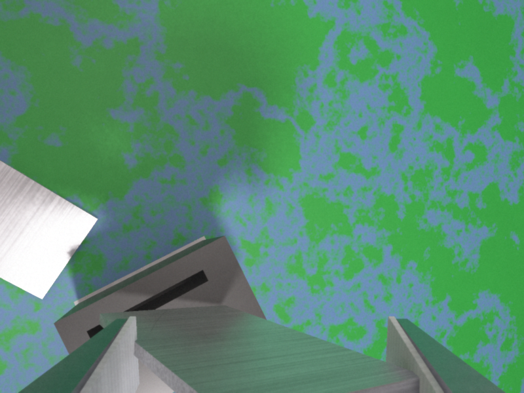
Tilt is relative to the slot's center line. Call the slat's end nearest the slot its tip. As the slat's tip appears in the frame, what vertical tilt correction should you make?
Tip tilted down
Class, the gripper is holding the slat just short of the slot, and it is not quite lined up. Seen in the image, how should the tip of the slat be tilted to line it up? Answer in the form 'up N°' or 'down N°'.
down 3.5°
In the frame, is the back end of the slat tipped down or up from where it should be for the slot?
down
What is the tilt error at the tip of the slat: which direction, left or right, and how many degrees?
Left, 16.6°
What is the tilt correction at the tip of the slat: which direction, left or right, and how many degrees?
Right, 16.6°
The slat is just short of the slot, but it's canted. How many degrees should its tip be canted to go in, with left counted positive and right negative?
-16.6°
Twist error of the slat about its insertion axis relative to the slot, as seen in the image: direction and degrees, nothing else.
clockwise 27.8°
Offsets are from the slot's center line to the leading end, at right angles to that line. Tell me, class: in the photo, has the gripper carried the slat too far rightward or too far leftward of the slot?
It has carried it too far rightward.
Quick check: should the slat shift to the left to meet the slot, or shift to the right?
It should shift to the left.
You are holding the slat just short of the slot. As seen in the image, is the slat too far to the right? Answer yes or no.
Yes
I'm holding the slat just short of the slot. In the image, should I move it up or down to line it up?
up
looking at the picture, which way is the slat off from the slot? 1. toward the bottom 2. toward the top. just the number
1
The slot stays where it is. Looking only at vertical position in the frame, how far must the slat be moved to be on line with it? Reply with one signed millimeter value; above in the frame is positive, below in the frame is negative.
+1.6 mm
